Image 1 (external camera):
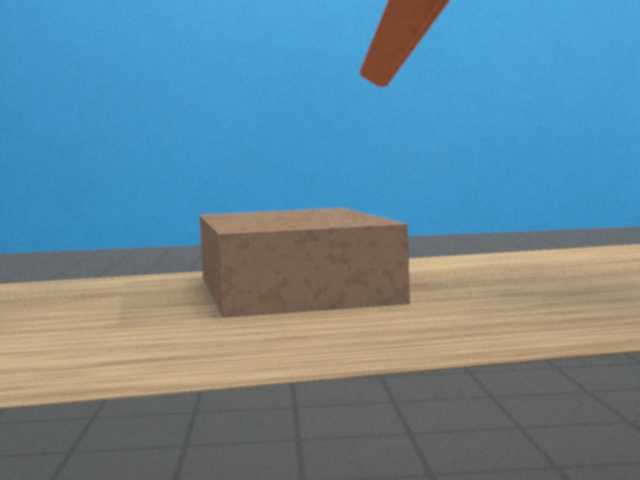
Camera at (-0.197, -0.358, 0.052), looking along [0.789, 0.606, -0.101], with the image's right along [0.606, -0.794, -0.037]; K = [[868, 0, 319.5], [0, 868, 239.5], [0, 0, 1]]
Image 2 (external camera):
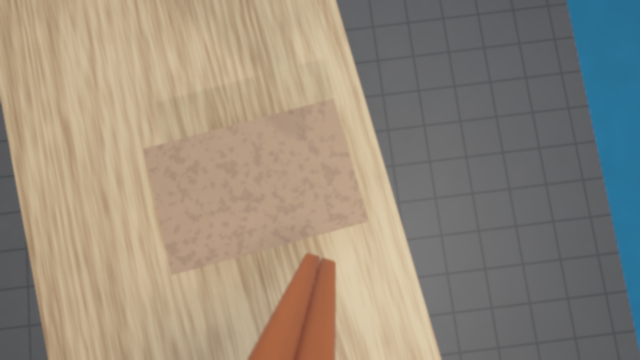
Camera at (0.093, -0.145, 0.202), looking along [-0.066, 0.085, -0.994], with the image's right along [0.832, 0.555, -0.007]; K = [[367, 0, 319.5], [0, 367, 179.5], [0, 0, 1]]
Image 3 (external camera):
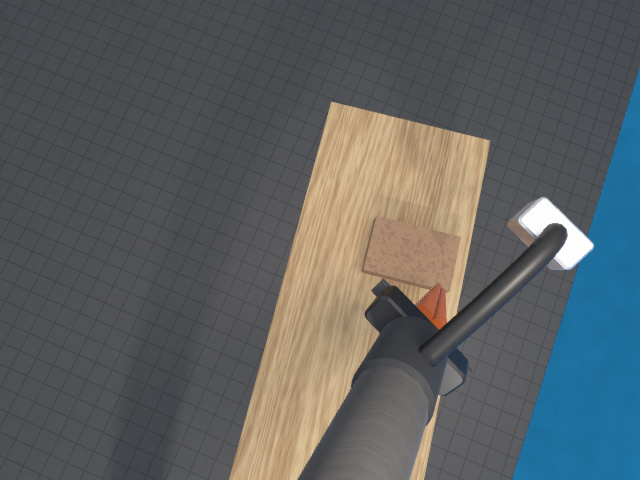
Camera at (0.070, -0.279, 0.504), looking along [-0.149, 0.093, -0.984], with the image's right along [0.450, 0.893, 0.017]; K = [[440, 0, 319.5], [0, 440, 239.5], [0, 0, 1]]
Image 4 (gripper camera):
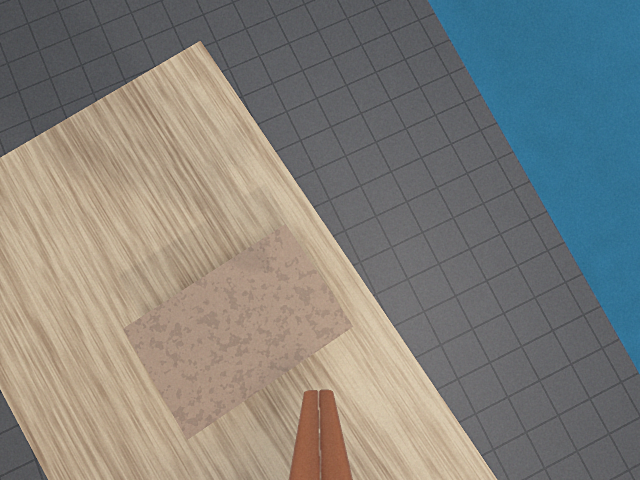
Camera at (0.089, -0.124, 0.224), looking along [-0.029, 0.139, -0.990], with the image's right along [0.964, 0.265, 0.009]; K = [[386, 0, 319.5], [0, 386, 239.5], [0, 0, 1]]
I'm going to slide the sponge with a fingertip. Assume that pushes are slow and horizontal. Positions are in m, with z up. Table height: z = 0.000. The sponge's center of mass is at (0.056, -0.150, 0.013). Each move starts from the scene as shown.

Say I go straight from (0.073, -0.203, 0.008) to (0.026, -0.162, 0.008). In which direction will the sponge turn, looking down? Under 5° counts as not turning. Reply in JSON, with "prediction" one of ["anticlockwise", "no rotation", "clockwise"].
{"prediction": "clockwise"}

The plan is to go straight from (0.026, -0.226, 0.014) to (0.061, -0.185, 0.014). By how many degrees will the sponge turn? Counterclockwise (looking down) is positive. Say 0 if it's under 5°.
15

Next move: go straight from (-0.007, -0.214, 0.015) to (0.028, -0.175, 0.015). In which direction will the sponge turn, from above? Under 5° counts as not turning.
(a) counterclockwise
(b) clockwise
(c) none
c

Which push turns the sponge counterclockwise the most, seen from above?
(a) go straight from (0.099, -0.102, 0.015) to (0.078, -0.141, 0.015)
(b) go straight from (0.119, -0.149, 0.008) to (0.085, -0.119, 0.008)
(b)

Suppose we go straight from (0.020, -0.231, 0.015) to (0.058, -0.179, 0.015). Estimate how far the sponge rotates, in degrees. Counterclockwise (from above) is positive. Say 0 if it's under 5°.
13

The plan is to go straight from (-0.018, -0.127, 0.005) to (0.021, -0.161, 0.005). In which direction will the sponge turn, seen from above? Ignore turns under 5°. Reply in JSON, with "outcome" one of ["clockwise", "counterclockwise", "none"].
{"outcome": "counterclockwise"}

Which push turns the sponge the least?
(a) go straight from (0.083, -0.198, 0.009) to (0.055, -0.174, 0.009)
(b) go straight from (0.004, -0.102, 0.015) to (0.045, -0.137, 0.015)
(b)

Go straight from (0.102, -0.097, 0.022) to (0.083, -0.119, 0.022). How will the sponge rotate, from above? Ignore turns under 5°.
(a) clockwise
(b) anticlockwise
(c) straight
c

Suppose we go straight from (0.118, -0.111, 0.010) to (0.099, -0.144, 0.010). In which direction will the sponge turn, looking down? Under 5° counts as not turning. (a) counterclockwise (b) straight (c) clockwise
c
